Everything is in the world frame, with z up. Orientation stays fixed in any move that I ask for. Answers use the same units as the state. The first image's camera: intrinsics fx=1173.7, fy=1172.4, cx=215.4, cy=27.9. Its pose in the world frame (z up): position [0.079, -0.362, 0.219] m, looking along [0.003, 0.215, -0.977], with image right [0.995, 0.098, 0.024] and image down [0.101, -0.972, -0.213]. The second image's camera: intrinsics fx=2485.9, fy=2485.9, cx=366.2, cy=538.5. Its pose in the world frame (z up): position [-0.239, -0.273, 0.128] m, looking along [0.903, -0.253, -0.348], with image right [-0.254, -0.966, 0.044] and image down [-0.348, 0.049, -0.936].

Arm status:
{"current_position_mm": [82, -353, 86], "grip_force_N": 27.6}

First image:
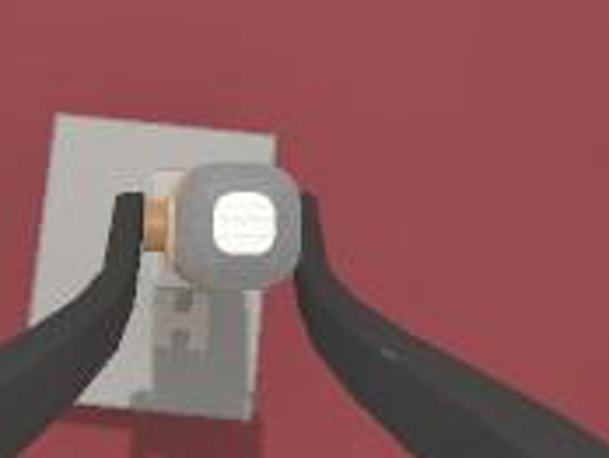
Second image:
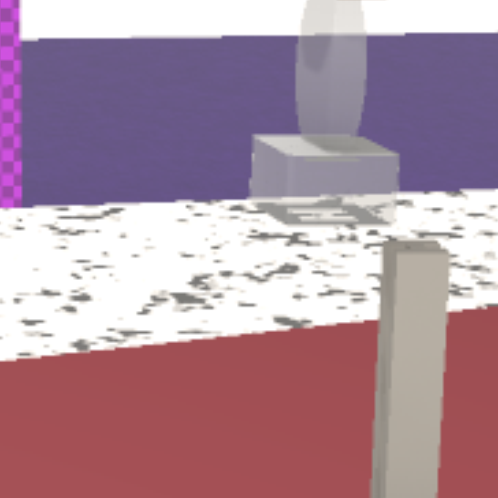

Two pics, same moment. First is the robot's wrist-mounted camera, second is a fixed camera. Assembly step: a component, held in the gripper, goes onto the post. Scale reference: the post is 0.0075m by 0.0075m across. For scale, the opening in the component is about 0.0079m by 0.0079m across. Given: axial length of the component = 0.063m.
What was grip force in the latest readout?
27.6 N

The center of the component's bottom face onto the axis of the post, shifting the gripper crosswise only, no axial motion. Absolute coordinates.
[80, -366, 86]
